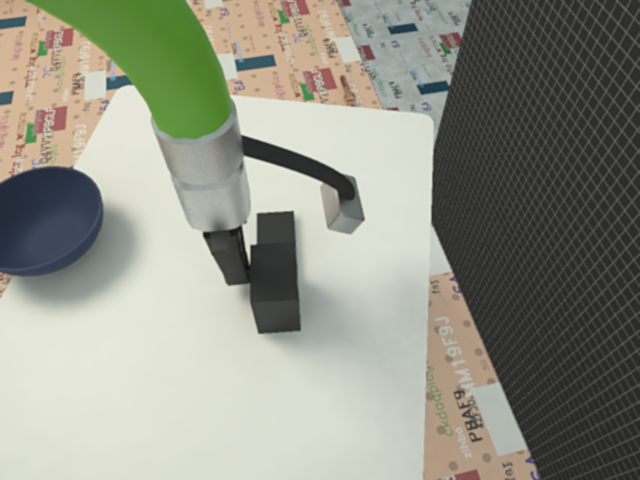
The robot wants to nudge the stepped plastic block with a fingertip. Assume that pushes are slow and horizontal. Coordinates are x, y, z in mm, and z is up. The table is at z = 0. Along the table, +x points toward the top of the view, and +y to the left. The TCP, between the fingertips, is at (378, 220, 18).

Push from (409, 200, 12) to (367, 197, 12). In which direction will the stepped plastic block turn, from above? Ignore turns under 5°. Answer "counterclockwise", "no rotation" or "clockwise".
counterclockwise
